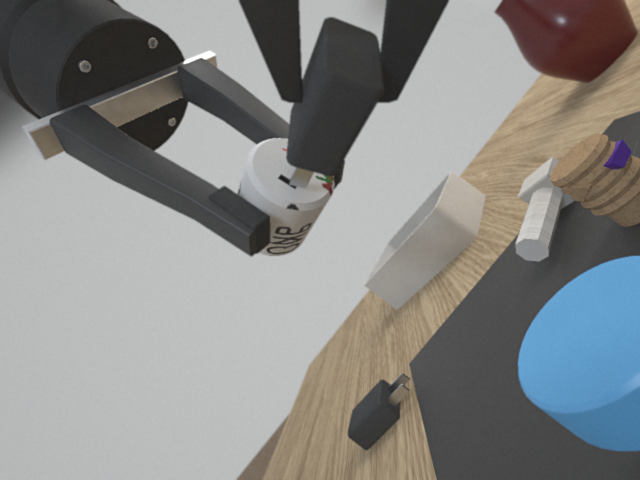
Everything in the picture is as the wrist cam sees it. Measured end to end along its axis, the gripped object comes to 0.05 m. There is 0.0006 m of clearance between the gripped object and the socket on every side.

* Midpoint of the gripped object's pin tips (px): (298, 172)
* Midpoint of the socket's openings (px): (295, 171)
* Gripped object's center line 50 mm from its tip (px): (353, 52)
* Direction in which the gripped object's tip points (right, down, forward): [-0.34, 0.50, 0.80]
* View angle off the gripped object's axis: 44°
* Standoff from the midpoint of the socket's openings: 0.20 cm
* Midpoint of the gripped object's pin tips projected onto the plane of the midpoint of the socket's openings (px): (296, 176)
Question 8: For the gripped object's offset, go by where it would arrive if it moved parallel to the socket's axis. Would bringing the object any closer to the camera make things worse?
Yes
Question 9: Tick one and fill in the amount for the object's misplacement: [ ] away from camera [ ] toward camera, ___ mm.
Toward camera, 1.9 mm
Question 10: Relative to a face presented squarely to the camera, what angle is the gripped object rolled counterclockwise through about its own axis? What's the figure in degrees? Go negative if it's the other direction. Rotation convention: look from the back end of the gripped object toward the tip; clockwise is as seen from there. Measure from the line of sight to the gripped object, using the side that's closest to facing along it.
15
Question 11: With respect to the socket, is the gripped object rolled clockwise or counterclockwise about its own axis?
Counterclockwise
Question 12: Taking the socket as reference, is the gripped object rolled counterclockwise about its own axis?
Yes
